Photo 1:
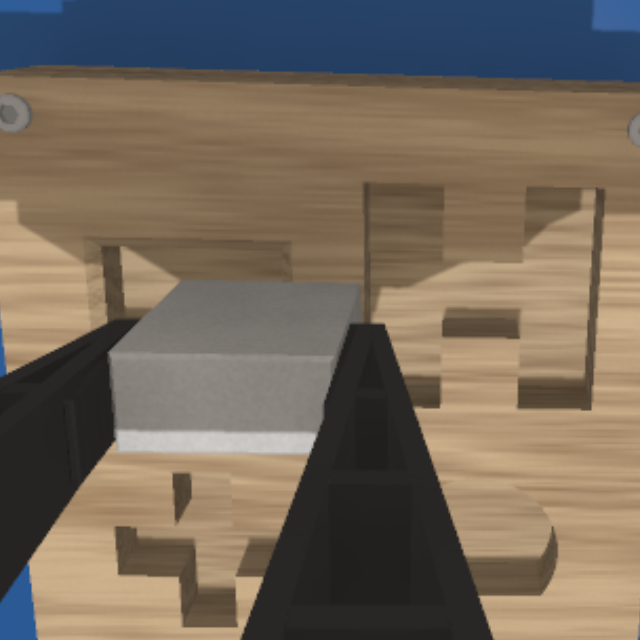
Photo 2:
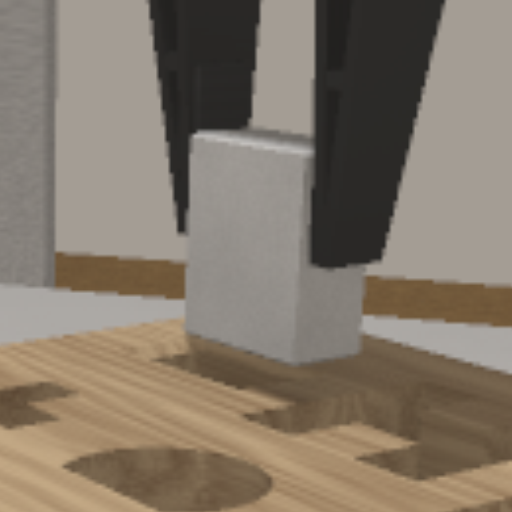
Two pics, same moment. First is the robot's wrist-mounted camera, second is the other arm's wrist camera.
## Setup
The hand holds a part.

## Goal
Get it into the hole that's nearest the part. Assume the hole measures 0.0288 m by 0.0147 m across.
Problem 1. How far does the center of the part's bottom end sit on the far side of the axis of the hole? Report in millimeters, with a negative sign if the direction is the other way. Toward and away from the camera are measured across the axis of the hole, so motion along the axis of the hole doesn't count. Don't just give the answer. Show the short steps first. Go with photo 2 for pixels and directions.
Photo 2: leading end at (268, 344), hole at (221, 361)
Photo 1: leading end at (274, 321), hole at (190, 295)
Let g be the gap along the axis, d the offset away from photo 2's camera, and s the offset to the right in photo 2
s ≈ 7.6 mm
In photo 2 it looks 2.8 mm out along the axis: 0.97 g + 0.24 d = 2.8
In photo 1 it looks 12.1 mm across the axis (right is positive): -1.0 d - 0.05 s = 12.1
Solving: g = 6.0 mm, d = -12.5 mm
=> -12.5
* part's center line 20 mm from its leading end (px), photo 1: (245, 369)
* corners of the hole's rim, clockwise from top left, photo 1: (96, 249), (279, 253), (281, 339), (103, 336)
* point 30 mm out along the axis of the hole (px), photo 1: (127, 363)
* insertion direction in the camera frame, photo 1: [-0.04, -0.27, 0.96]
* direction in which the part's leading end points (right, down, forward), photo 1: [-0.04, -0.27, 0.96]
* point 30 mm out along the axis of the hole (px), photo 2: (229, 181)
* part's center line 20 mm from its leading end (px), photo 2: (275, 219)
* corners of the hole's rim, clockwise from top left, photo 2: (136, 350), (204, 339), (311, 373), (241, 385)
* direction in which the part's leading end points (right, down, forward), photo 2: [0.01, 0.93, 0.37]
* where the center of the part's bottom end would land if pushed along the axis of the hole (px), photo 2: (266, 381)
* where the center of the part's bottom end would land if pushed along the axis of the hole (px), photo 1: (281, 309)
